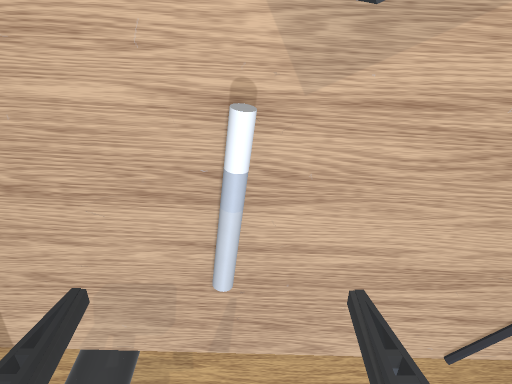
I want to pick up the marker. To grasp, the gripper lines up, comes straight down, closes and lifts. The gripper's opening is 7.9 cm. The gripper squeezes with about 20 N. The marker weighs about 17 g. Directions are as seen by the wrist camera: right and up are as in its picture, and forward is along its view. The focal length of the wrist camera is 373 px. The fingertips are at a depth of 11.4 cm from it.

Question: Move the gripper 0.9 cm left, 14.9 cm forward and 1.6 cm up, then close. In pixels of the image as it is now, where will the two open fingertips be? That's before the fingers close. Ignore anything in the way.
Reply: (170, 213) and (283, 214)

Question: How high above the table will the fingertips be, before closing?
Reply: 0.2 cm

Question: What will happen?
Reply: It's held firmly, and lifts cleanly.

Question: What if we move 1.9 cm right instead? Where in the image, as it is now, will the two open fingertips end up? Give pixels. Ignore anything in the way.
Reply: (149, 294) and (408, 296)

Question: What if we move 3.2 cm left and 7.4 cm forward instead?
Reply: (90, 254) and (247, 255)

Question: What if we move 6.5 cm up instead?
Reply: (88, 80) and (347, 83)

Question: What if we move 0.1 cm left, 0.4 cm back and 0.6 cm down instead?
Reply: (78, 319) and (347, 321)

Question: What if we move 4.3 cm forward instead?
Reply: (134, 266) and (322, 267)

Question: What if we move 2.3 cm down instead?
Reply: (88, 369) and (347, 370)

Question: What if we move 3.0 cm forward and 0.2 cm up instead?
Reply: (124, 269) and (329, 270)
